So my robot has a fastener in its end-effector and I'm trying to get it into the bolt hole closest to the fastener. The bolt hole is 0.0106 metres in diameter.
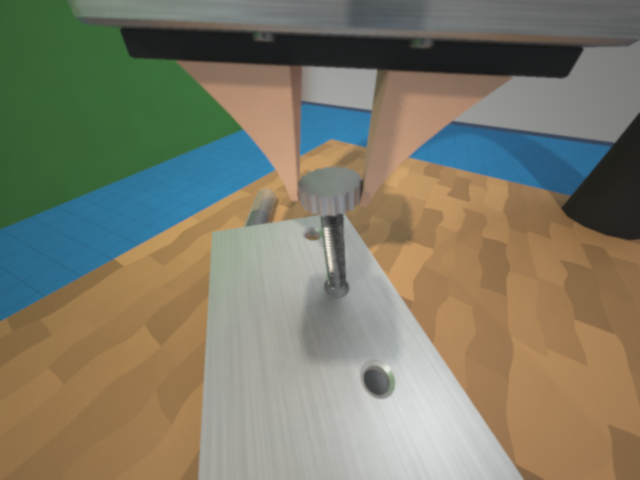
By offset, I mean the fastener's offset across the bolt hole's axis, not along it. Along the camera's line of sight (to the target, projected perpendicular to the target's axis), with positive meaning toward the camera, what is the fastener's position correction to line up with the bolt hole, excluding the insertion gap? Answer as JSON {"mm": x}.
{"mm": 2.1}
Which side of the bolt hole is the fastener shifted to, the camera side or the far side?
The far side, 2.1 mm.
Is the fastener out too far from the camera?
Yes
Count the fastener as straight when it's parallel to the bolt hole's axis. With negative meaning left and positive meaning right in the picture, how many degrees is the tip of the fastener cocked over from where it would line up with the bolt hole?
8°
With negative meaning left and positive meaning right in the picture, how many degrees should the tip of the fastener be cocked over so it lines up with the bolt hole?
-8°
